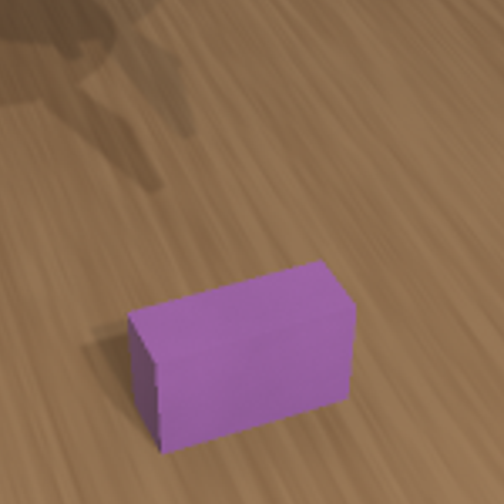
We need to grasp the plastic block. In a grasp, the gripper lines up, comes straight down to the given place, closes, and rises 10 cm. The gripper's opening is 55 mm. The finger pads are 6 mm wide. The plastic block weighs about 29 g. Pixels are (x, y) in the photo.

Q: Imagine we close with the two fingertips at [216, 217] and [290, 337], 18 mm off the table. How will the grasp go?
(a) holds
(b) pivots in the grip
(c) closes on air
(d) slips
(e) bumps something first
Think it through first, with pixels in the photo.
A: Way in: a finger hits the plastic block at [288, 310].
Answer: e
